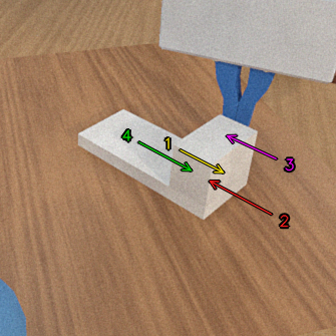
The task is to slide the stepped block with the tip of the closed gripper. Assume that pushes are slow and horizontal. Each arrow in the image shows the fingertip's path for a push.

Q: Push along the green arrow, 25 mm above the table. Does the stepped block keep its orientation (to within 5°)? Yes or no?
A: No
